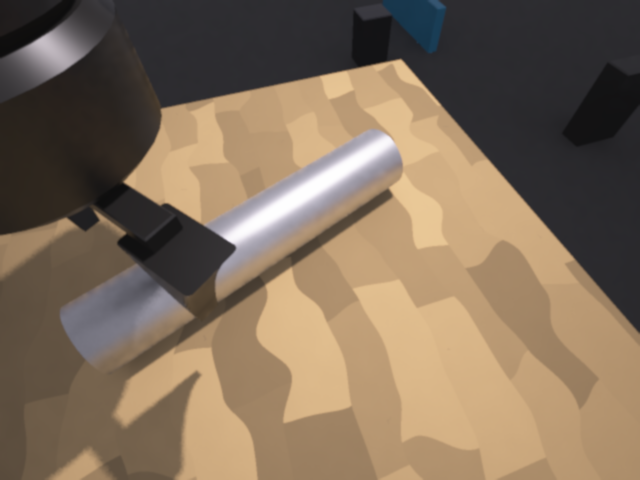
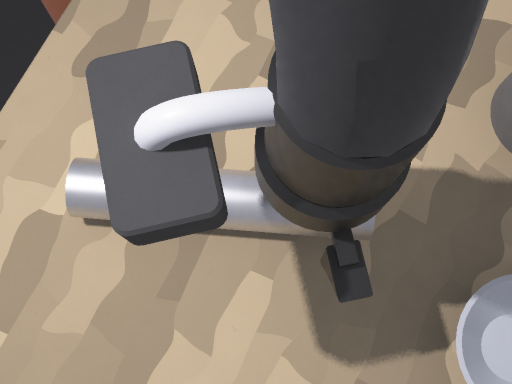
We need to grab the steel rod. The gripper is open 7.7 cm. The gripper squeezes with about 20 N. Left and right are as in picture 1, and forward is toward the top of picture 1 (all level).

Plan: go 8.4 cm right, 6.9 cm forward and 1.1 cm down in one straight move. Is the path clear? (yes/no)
yes
